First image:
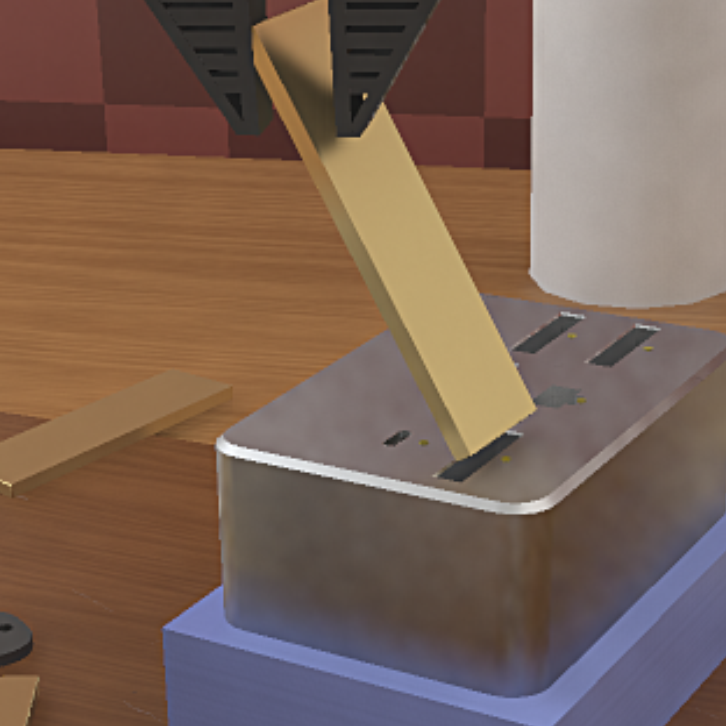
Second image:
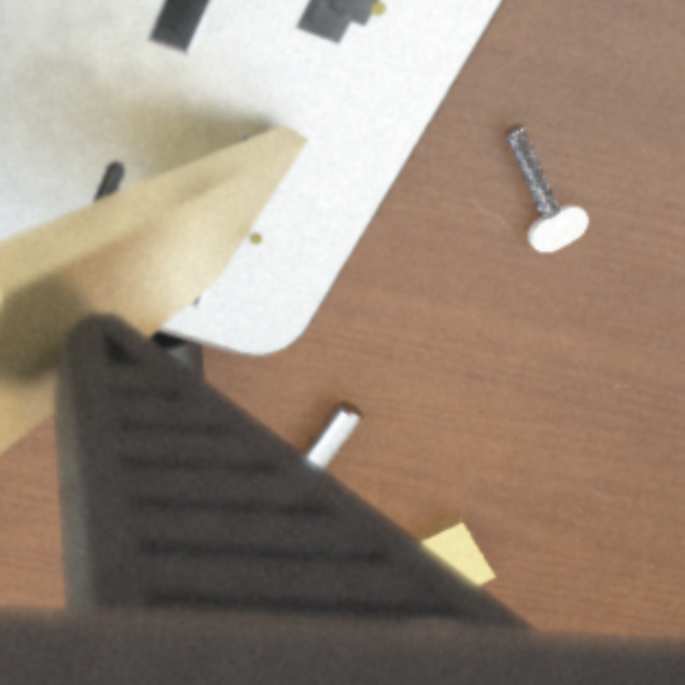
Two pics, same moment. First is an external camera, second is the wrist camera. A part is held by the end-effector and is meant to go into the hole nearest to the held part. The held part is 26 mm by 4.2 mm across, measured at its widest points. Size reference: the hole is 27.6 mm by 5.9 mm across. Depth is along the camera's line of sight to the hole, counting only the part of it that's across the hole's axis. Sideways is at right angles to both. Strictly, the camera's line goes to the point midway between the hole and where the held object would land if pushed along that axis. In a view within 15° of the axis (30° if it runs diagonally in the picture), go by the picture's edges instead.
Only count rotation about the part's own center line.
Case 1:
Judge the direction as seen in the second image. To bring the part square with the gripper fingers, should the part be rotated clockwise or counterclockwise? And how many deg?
24 degrees counterclockwise
